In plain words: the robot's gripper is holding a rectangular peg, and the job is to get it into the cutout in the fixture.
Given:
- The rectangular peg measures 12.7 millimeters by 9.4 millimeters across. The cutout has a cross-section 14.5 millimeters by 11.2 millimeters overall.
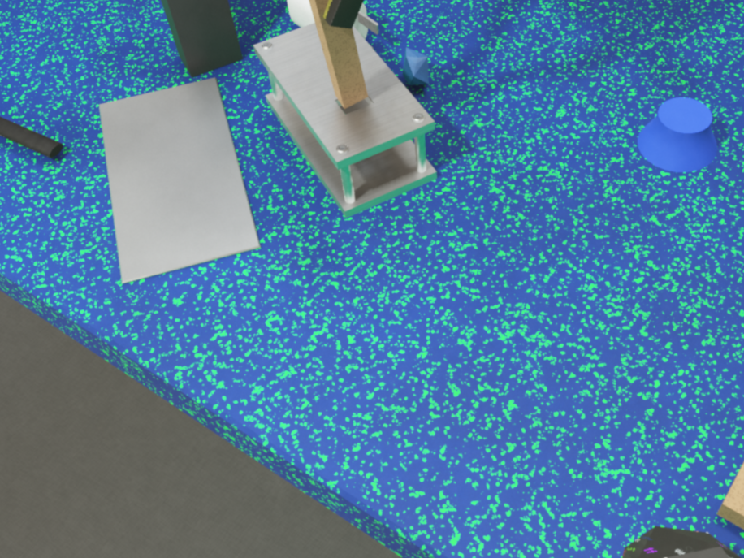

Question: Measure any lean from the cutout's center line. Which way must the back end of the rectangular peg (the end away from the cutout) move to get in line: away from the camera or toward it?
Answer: Away from the camera

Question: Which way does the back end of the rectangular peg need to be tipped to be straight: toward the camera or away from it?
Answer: The back end needs to be tipped away from the camera.

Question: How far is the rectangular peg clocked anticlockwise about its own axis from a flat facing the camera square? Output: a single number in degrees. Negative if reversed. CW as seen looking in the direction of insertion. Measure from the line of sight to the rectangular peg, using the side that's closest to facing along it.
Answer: 16

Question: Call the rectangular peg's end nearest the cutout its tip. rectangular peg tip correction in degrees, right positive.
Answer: -4

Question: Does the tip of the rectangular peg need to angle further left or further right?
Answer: Further left

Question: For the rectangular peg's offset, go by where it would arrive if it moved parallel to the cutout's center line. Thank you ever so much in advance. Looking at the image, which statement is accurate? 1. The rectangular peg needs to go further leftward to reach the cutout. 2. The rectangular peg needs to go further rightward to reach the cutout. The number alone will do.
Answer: 2

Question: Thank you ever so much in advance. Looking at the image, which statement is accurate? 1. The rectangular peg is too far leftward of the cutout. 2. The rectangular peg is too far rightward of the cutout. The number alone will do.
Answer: 1

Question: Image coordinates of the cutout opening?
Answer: [354, 101]

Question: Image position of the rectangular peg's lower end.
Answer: [351, 96]

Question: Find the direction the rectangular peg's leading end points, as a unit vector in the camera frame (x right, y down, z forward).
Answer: [0.10, 0.44, 0.89]

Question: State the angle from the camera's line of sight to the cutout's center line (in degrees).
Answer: 50°

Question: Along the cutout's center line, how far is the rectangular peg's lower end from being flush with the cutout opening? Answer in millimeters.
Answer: 3.2 mm

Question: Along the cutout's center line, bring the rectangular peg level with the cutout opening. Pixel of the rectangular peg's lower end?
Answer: [352, 101]
